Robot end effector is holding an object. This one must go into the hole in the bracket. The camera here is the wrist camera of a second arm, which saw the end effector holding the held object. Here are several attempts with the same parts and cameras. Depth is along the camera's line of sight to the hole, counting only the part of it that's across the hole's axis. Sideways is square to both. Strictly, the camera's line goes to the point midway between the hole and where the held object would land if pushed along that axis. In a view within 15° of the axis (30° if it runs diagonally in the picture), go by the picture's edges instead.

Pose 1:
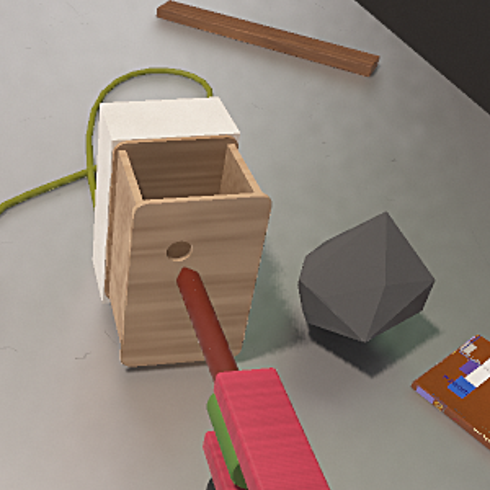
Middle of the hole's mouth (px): (179, 251)
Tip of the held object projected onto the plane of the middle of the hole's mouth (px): (178, 254)

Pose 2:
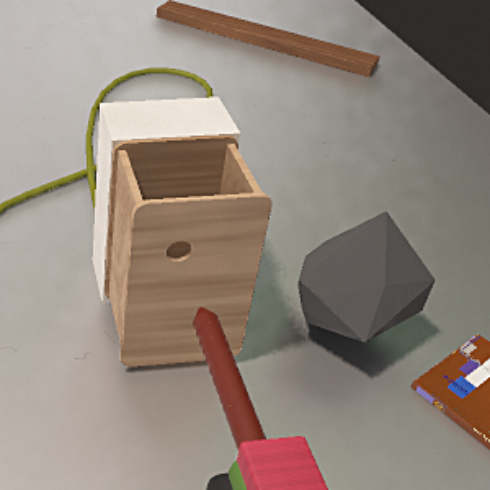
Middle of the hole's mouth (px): (179, 251)
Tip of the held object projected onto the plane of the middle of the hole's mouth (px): (179, 251)

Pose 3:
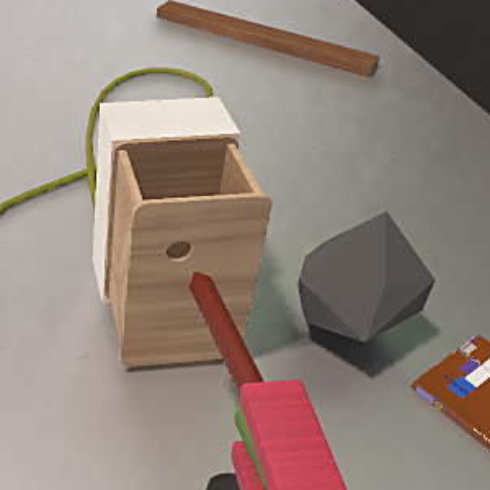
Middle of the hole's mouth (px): (179, 251)
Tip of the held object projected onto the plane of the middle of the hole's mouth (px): (188, 255)

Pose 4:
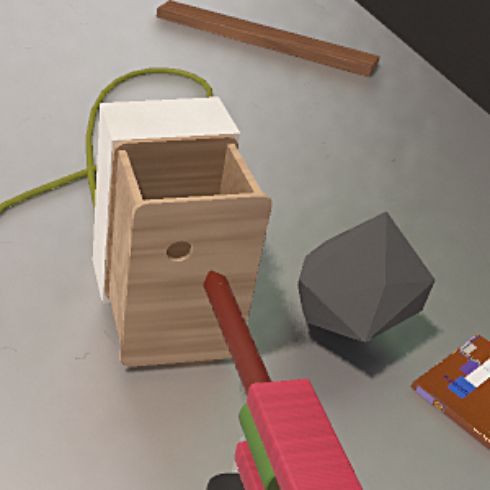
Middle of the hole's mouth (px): (179, 251)
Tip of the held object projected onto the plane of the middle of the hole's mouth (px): (202, 251)
